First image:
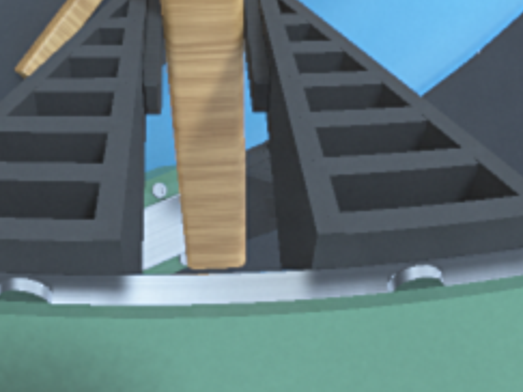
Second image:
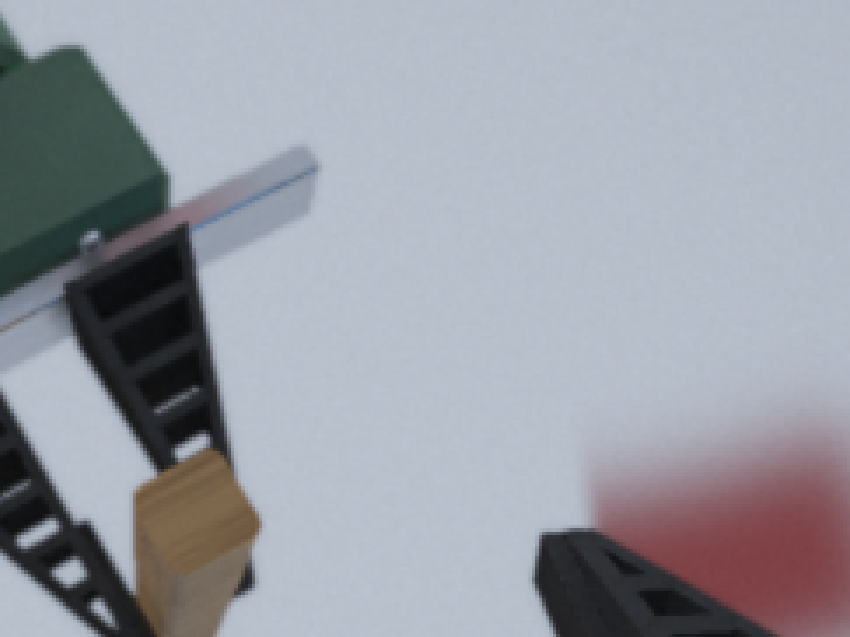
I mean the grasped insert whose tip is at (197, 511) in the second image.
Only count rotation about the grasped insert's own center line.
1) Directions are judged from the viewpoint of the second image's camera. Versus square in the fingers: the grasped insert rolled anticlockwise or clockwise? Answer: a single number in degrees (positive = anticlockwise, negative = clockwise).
0.0
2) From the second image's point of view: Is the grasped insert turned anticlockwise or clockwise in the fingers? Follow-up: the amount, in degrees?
0.0°
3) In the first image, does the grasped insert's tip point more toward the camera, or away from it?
Away
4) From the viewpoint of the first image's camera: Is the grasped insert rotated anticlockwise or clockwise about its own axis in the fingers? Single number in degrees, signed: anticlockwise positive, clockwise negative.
0.0
